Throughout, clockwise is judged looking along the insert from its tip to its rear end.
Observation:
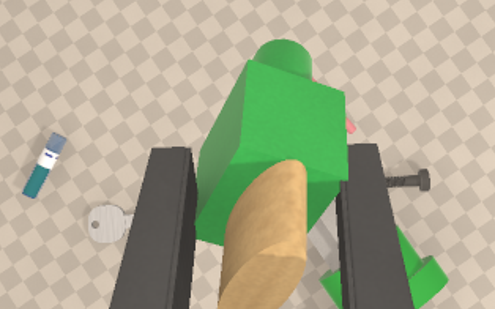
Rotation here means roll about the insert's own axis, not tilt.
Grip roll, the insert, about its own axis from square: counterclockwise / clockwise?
counterclockwise
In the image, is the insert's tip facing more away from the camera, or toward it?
away
